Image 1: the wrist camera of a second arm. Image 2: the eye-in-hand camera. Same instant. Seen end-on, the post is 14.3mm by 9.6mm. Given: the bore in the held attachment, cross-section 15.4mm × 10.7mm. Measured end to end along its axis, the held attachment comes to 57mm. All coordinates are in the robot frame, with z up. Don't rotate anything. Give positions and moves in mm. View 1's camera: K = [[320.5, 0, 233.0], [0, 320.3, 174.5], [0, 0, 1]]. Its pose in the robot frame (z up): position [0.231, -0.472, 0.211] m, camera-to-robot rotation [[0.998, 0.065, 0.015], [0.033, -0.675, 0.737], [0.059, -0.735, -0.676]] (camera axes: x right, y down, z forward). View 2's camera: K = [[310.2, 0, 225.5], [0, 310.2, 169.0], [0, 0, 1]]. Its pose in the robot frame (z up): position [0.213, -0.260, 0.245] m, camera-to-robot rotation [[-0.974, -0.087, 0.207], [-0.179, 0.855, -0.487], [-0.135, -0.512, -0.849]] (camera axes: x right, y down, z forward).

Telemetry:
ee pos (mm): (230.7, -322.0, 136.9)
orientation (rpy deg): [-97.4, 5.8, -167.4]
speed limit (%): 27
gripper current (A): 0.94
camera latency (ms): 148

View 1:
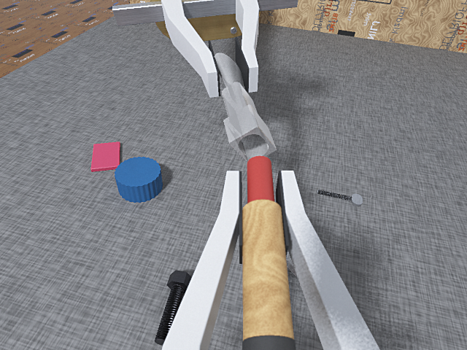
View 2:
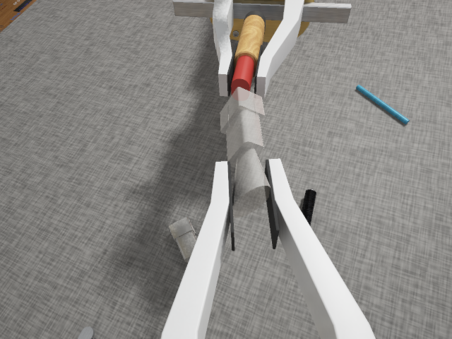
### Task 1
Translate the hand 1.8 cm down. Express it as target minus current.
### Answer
(0.0, 0.0, -18.0)
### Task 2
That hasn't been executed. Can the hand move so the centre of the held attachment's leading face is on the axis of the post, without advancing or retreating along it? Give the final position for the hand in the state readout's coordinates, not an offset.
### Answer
(232.5, -321.9, 136.9)
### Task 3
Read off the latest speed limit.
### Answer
27%
